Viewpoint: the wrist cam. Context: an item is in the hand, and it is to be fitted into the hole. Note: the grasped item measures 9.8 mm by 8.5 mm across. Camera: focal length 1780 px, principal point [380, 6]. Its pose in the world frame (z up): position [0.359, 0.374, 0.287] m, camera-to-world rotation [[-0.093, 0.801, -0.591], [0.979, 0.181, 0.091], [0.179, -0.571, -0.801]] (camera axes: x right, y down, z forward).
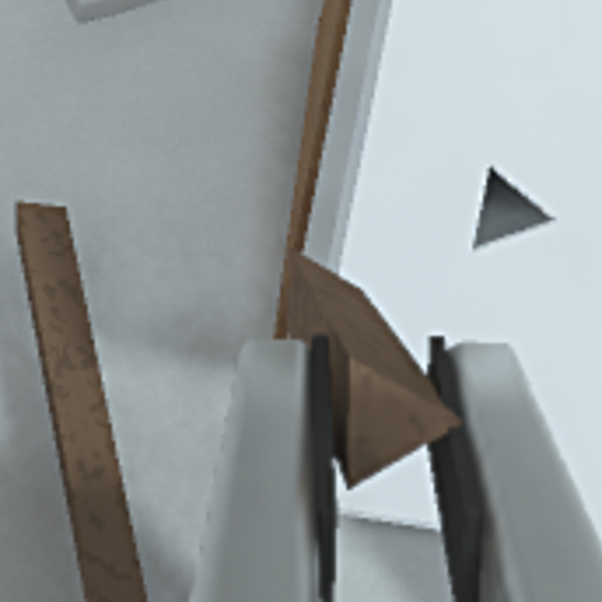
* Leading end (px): [312, 289]
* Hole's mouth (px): [505, 212]
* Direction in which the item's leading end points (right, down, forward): [-0.12, 0.02, 0.99]
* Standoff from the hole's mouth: 37.7 mm
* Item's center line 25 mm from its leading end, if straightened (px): [319, 366]
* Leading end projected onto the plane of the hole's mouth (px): [305, 203]

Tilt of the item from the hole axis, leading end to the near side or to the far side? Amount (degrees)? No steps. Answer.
8 degrees to the far side

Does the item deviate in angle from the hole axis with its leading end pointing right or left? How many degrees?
6 degrees left

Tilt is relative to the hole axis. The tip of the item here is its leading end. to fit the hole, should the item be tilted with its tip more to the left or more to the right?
right

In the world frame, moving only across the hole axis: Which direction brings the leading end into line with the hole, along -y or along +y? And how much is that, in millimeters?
26.8 mm +y

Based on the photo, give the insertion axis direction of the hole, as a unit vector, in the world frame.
[-0.70, 0.00, -0.72]

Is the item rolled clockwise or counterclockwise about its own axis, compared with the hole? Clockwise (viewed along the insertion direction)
Counterclockwise

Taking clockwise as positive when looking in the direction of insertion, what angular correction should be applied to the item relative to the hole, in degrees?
9°

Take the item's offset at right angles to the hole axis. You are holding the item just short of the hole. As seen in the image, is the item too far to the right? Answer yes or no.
No

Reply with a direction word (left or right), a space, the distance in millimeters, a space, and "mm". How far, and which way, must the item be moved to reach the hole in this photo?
right 25.5 mm

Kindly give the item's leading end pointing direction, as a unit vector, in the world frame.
[-0.56, -0.02, -0.83]

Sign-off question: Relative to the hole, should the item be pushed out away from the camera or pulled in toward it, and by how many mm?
Out away from the camera, 9.2 mm

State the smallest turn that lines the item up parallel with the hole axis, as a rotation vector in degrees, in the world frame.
[1, 10, -1]
